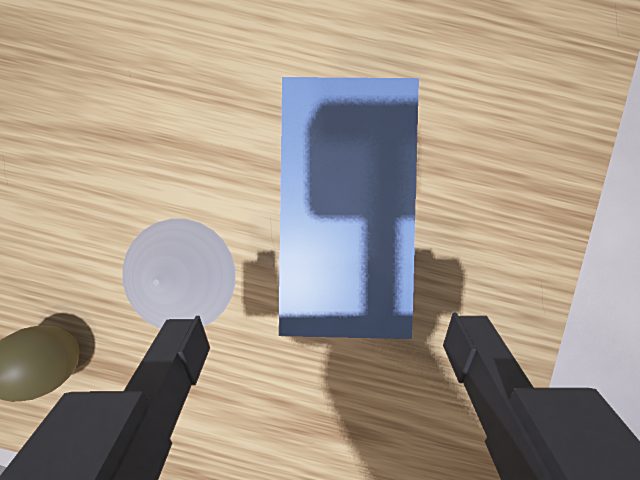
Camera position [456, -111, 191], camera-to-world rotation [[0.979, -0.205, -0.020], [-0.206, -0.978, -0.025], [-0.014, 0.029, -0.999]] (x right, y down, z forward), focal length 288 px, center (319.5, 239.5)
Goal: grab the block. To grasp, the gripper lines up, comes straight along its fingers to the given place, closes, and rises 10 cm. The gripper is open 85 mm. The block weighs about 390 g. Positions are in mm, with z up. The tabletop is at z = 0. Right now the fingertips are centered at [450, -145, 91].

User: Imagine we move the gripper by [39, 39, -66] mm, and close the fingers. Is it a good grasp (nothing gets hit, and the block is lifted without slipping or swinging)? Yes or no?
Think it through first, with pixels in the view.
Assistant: Open fingertips: [303, 212] and [452, 210]
Their height above the table: 26 mm
Way in: a finger hits the block at [296, 273].
Answer: No

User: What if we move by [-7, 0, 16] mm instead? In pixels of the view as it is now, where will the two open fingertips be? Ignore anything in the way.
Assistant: [160, 355] and [447, 352]

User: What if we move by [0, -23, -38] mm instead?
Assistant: [247, 349] and [422, 347]

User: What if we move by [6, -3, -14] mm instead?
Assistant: [235, 323] and [447, 320]

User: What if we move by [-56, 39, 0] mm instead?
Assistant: [27, 257] and [266, 253]
